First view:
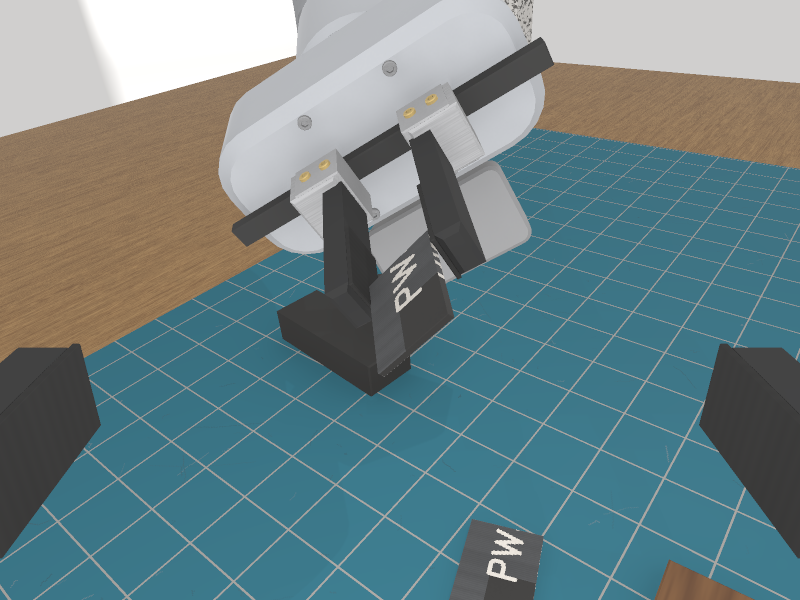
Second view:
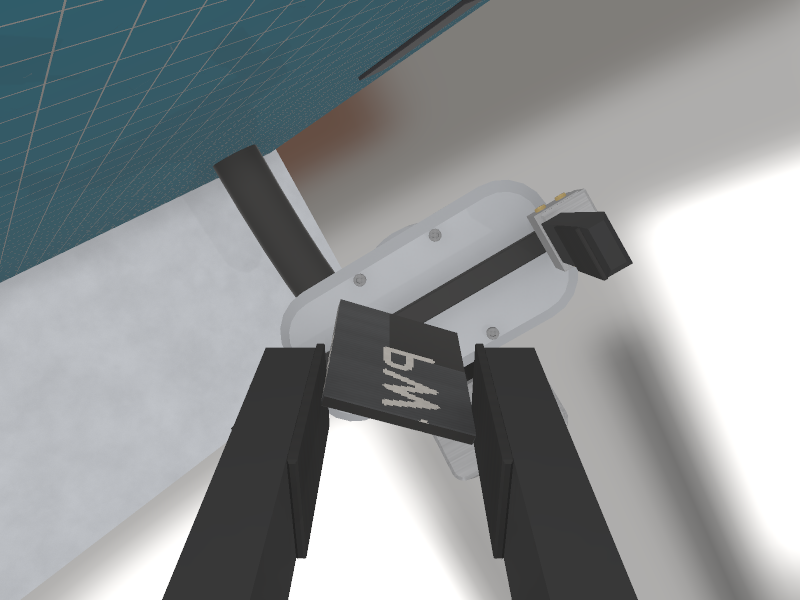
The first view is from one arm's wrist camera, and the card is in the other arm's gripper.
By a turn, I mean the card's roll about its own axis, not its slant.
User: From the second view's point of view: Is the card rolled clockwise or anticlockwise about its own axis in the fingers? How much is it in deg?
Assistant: Clockwise, 18.4°
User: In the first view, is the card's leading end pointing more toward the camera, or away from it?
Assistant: Toward
